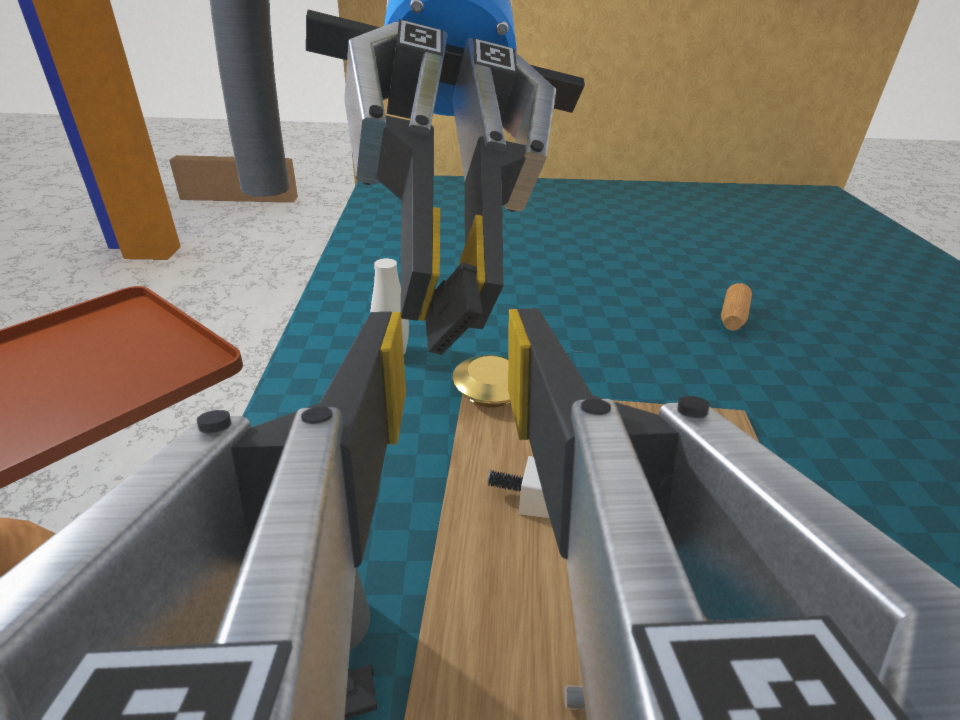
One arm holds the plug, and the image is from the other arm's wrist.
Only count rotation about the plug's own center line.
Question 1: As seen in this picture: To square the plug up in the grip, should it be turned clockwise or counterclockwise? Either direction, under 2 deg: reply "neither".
Counterclockwise
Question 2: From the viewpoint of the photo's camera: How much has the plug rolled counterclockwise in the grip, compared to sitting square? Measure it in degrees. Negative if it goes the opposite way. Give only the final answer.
-18.1
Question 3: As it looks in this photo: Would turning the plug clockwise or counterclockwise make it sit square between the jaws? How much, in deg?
Counterclockwise, 18.1 deg
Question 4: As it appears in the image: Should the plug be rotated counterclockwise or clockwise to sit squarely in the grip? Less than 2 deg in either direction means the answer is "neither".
Counterclockwise
